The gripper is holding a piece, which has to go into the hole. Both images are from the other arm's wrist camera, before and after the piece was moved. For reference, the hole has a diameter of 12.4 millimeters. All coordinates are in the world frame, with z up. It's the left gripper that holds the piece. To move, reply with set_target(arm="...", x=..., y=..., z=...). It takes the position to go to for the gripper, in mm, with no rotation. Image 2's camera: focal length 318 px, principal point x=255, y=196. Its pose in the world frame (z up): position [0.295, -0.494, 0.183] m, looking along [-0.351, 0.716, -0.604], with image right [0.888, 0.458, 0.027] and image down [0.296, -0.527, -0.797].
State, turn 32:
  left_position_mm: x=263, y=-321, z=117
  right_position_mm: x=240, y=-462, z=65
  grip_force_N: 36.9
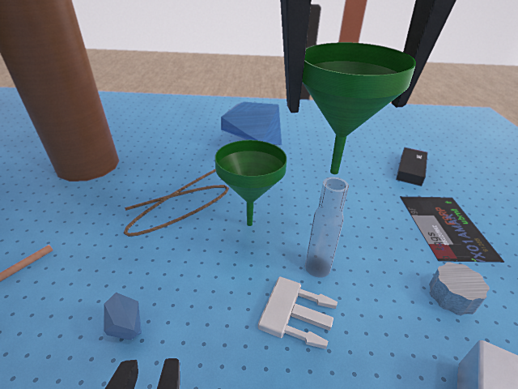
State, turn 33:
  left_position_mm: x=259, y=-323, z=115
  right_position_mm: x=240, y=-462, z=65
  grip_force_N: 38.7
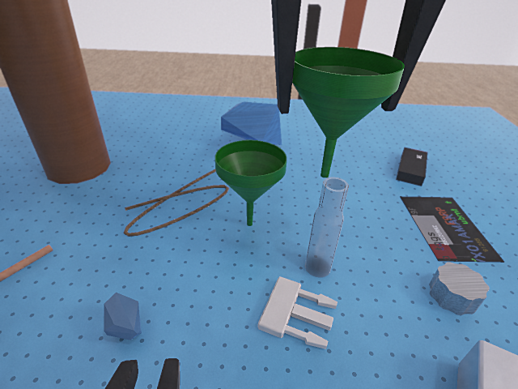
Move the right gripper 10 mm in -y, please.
set_target(arm="right", x=240, y=-472, z=65)
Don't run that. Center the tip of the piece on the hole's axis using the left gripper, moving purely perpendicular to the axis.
set_target(arm="left", x=267, y=-323, z=115)
